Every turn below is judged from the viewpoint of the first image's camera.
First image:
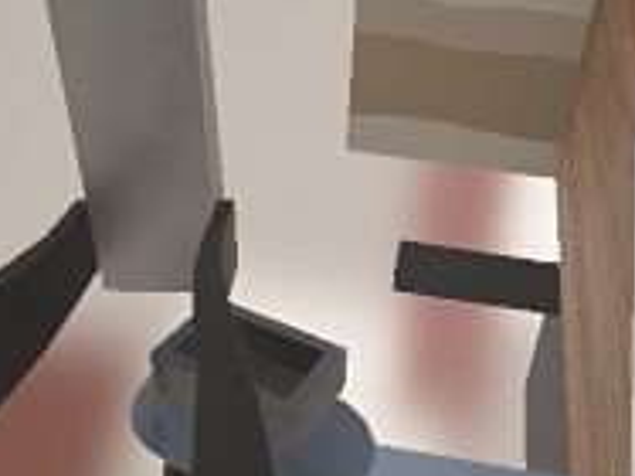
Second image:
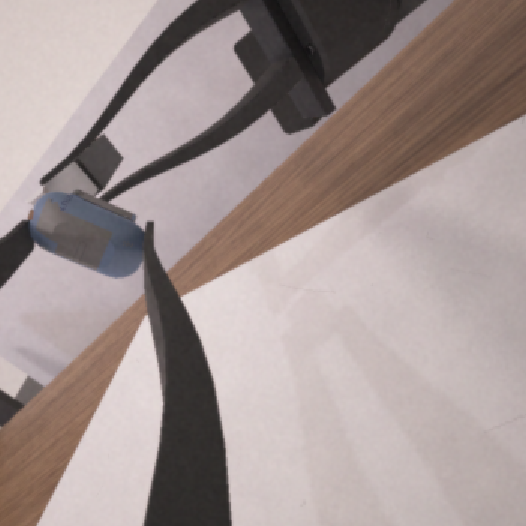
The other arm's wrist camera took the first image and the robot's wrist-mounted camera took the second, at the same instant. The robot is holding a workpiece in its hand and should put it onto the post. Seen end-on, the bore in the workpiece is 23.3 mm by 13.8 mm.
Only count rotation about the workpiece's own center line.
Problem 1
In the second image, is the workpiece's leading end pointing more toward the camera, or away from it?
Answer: away
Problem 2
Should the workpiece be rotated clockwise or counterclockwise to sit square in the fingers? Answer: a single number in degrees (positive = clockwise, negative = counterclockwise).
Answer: 24
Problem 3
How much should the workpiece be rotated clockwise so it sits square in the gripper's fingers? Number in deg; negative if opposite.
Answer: 24
